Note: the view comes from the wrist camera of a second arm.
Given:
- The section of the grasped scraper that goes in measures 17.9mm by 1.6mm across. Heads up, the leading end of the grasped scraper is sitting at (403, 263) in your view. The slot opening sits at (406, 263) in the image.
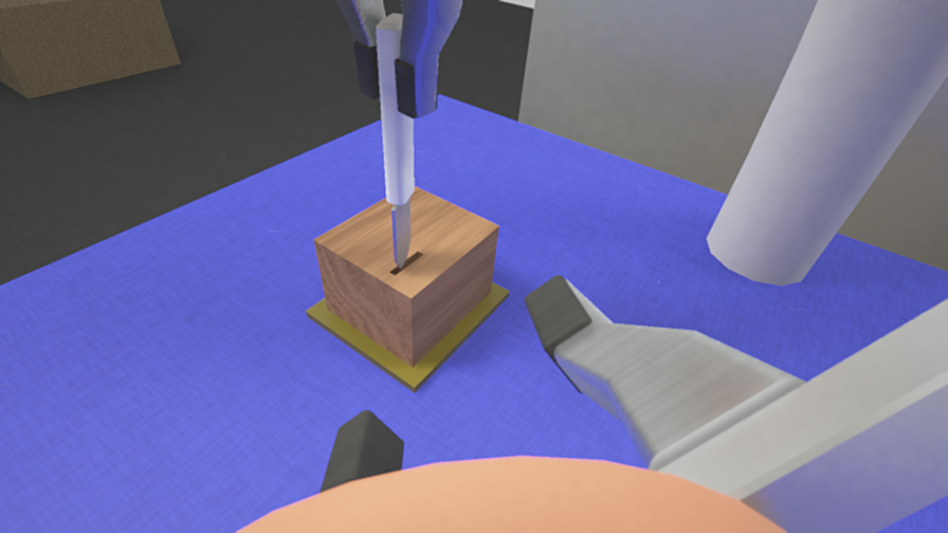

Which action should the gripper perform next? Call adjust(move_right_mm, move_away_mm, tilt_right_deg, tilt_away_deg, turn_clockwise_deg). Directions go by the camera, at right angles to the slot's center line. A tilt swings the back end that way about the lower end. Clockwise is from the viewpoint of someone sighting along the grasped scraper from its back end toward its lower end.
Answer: adjust(1.6, 1.1, 0, 0, 22)

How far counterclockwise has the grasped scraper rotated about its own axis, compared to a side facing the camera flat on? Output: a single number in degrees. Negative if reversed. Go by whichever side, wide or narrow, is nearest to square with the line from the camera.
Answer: -21

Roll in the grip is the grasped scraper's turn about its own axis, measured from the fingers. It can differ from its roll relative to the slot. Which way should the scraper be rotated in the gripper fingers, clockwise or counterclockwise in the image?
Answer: Clockwise

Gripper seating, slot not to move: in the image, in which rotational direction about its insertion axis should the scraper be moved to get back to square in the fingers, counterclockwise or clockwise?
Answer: Clockwise

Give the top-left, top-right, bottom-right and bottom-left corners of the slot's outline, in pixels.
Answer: (388, 272), (417, 251), (423, 254), (395, 275)

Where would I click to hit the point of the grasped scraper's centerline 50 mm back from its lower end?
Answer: (399, 167)

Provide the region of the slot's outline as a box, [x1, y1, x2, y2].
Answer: [388, 251, 423, 275]

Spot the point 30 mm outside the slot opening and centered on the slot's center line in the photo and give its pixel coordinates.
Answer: (405, 210)

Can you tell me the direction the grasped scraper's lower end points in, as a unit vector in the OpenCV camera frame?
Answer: [-0.07, 0.75, 0.66]

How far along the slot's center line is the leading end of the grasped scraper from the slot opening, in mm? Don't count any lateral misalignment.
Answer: 1.1 mm

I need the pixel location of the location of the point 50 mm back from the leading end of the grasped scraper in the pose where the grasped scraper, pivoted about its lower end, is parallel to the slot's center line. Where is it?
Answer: (399, 167)
